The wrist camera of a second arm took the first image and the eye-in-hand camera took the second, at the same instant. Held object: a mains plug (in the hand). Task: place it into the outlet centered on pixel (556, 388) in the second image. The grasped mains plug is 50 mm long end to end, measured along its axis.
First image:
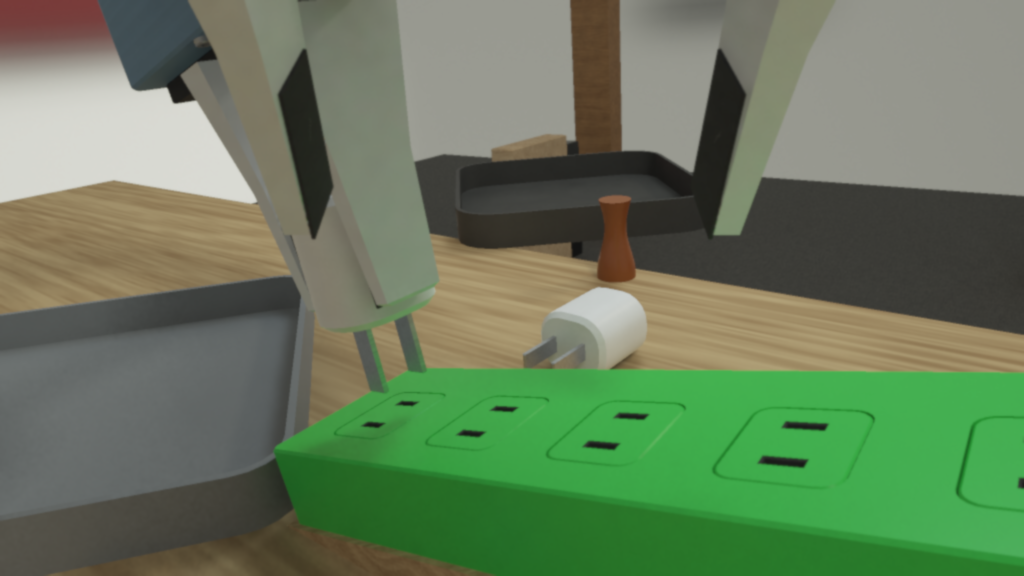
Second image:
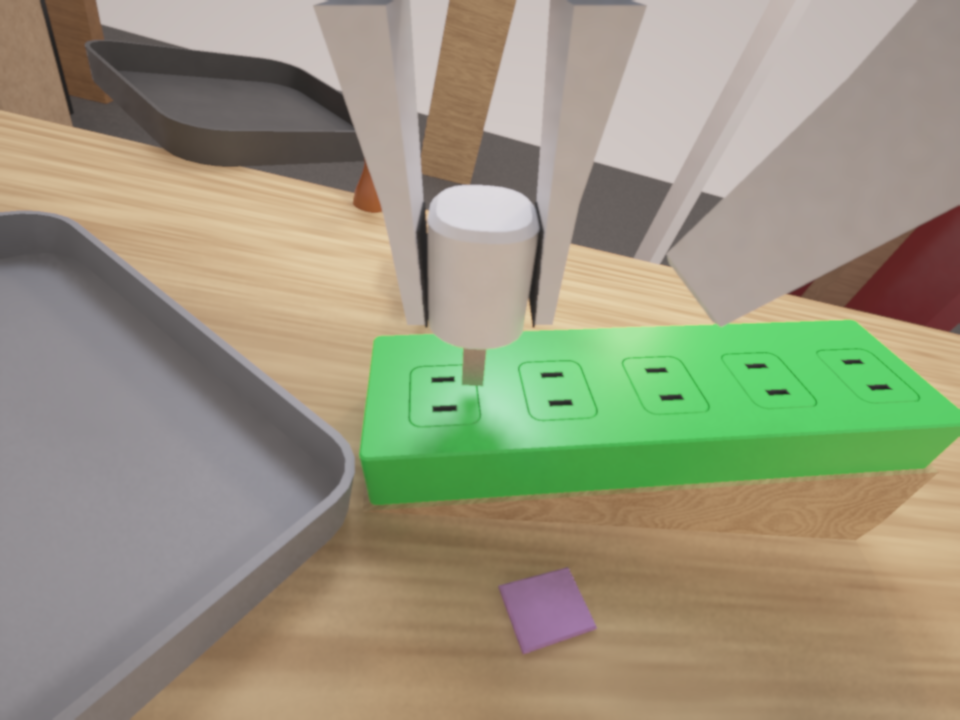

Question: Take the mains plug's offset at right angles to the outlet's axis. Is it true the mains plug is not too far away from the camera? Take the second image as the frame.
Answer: Yes
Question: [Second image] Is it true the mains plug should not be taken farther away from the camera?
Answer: No
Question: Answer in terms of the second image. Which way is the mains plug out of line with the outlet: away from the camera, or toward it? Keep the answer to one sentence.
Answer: It is out of line toward the camera.
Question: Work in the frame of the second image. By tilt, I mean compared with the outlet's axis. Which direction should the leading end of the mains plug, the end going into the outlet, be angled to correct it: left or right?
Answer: right
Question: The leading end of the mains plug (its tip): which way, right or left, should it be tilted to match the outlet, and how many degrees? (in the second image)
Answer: Right, 2°
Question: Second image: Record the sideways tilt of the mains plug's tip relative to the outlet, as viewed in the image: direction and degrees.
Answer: Left, 2°
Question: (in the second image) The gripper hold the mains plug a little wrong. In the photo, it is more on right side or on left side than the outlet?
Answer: Left side
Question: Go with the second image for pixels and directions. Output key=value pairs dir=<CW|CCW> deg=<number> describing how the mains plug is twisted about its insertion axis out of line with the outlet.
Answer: dir=CW deg=5
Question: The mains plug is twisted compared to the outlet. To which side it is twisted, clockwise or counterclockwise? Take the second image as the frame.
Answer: Clockwise
